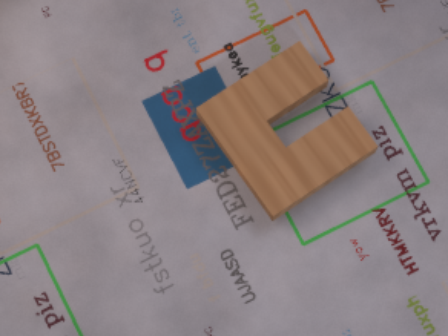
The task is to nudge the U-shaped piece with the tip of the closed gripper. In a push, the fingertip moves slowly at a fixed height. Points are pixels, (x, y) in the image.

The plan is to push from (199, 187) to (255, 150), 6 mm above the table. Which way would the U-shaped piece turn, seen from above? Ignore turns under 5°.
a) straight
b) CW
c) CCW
a
